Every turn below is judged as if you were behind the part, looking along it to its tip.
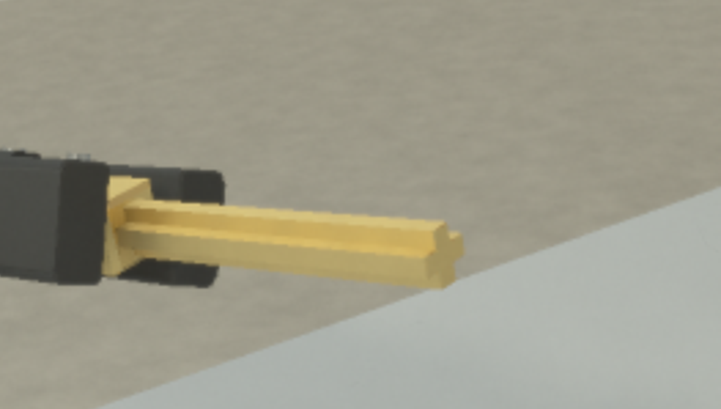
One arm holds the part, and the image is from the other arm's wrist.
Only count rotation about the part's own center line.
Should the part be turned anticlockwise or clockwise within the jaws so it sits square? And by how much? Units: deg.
24° anticlockwise
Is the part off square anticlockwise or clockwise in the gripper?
clockwise
